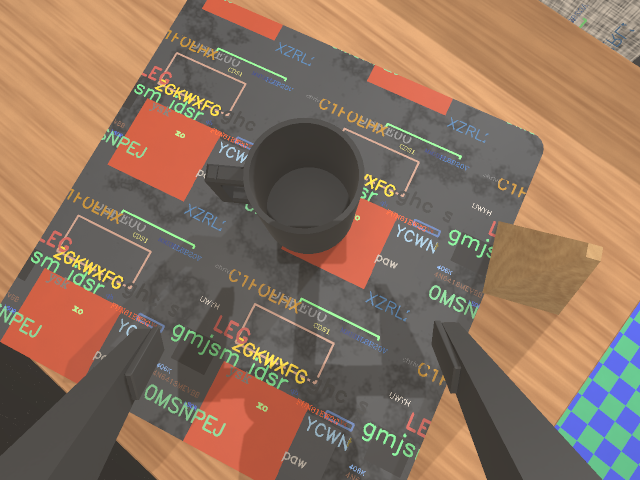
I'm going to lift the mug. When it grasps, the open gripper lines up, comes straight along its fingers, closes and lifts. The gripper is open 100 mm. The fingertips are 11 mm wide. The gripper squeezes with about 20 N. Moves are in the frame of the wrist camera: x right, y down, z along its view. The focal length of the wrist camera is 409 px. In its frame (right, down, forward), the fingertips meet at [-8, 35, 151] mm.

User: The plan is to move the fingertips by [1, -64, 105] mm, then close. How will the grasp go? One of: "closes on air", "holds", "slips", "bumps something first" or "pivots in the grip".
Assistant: holds

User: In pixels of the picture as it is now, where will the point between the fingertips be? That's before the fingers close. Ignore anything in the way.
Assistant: [307, 193]
